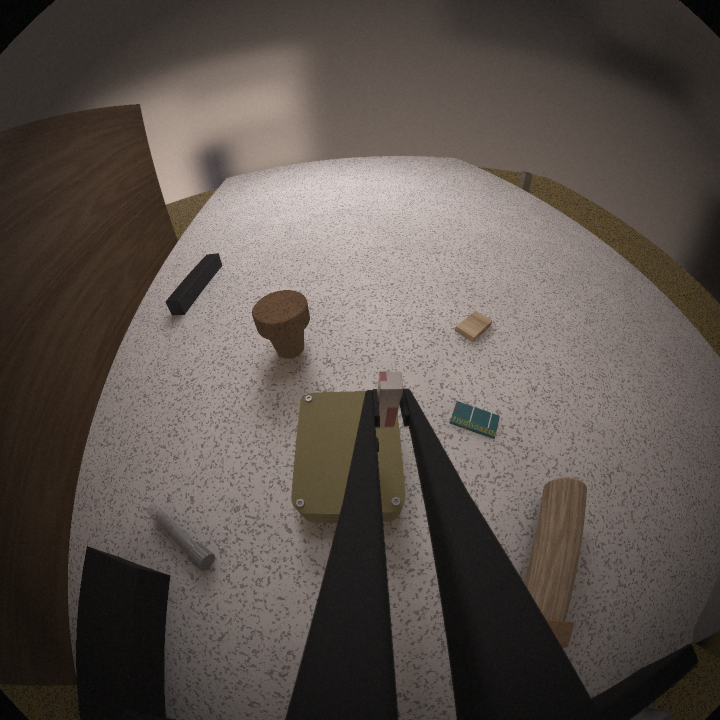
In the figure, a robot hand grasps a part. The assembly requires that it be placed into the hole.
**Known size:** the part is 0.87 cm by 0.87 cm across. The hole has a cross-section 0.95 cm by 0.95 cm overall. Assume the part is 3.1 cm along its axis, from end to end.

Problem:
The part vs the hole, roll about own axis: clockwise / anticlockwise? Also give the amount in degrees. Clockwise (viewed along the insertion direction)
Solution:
0°
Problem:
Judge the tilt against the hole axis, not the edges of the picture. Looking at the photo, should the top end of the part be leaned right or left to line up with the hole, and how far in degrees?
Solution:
Left, 3°
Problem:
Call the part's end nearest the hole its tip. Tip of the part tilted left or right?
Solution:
Left
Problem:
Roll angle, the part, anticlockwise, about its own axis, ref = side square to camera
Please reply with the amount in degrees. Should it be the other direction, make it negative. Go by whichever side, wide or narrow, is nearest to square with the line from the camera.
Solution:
12
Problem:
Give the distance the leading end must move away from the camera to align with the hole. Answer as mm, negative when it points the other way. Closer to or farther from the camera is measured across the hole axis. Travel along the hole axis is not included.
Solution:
5
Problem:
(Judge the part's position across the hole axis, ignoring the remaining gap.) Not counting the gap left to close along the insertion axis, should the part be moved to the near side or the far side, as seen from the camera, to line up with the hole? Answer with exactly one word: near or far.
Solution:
far
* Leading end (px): (384, 420)
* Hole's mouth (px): (370, 445)
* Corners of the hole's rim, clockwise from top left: (362, 438), (378, 437), (379, 452), (362, 452)
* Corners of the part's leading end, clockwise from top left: (374, 412), (393, 412), (394, 428), (375, 428)
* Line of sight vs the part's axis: 29°
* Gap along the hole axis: 36 mm
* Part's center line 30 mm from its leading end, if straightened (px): (386, 380)
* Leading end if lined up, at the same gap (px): (370, 411)
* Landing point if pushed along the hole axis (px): (382, 452)
